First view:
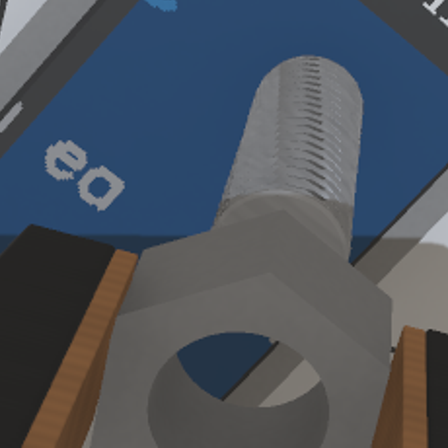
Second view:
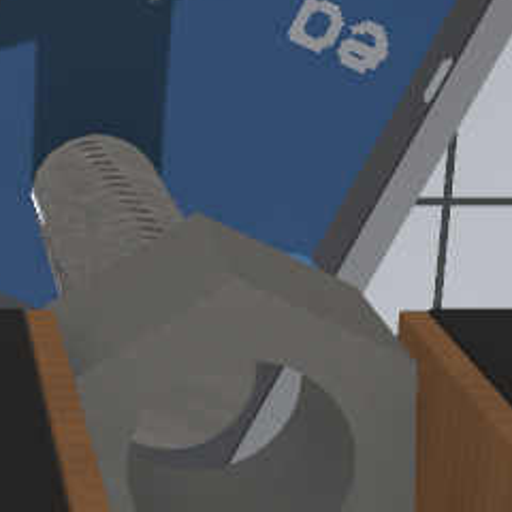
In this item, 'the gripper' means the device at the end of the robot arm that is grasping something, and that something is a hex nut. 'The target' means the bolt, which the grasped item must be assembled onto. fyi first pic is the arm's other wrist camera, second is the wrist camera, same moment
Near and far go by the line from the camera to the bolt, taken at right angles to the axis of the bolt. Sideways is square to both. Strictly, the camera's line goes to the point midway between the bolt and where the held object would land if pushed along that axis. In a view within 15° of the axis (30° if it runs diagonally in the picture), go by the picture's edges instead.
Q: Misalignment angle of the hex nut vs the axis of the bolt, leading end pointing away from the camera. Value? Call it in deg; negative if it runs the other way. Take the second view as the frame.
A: 0.0

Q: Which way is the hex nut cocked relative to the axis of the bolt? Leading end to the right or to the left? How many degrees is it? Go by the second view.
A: 0.0°

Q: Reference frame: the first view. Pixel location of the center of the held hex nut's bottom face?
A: (255,335)

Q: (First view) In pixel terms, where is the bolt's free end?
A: (277,256)

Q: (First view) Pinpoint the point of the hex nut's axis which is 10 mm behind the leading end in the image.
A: (238,411)

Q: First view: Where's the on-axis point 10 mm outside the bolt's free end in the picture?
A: (264,318)

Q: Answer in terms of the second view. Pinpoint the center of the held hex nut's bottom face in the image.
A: (199,378)

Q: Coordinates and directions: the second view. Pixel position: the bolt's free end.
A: (172,374)

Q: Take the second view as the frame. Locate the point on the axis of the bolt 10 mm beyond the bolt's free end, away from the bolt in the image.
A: (206,452)

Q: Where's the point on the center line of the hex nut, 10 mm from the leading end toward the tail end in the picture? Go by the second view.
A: (240,464)

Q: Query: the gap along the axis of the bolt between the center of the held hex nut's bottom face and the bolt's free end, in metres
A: 0.0070 m

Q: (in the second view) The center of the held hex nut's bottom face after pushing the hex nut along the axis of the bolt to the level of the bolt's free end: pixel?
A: (176,328)

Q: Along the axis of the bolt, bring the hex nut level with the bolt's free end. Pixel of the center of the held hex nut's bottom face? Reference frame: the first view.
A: (265,291)
